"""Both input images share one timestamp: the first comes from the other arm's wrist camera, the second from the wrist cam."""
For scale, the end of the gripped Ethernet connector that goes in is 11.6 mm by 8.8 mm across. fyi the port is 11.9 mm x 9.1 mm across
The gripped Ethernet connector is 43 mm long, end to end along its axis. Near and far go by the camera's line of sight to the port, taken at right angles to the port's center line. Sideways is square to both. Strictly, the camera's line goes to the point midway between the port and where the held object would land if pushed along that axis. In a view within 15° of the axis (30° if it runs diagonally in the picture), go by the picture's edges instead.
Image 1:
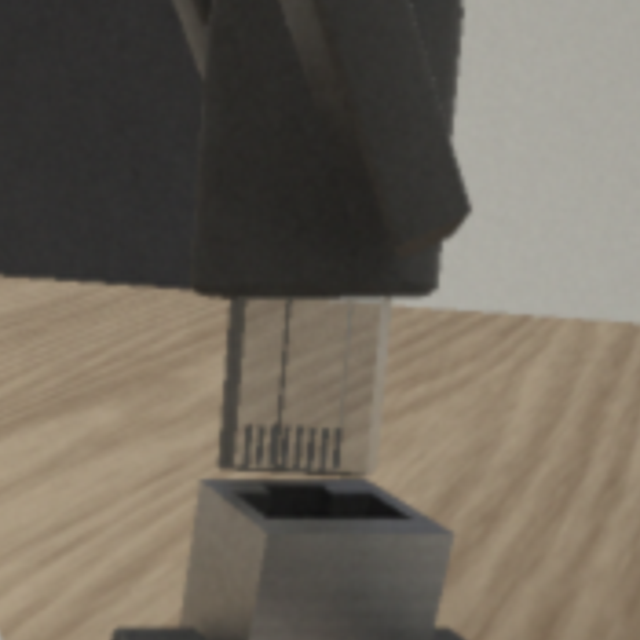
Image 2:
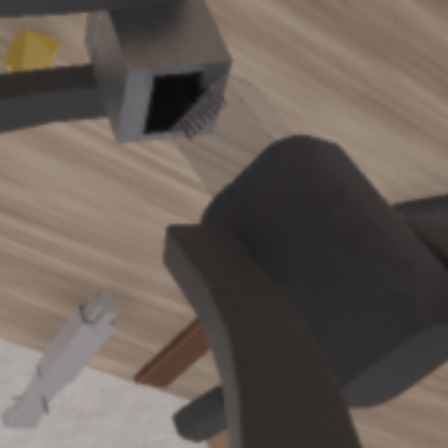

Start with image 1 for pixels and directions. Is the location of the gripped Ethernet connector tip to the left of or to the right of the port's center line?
left

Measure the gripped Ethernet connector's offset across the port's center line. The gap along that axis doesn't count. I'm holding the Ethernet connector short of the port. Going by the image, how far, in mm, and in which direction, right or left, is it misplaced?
2.2 mm, left

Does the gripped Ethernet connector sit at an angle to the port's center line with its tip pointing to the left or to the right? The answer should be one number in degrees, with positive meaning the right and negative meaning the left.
5

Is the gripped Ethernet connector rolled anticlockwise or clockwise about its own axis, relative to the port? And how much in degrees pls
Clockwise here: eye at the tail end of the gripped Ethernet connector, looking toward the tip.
34° clockwise

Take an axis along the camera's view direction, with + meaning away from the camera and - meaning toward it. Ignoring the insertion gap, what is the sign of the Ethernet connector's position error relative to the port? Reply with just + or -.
+

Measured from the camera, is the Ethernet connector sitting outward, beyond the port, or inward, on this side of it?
Outward

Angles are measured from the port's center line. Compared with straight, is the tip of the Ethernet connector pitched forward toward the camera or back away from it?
The tip is pitched forward toward the camera.

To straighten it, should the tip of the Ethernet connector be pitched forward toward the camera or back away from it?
The tip should be pitched back away from the camera.
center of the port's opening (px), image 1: x=320, y=505
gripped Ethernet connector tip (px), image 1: x=296, y=471
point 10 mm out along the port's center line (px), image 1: x=341, y=387
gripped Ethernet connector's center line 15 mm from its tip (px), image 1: x=311, y=295
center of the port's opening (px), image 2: x=172, y=103
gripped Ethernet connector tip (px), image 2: x=209, y=107
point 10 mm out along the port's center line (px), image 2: x=192, y=155
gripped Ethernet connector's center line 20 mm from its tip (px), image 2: x=288, y=212
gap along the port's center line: 1.4 mm
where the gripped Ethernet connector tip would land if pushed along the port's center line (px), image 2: x=206, y=100
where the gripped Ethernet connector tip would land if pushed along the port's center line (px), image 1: x=294, y=487
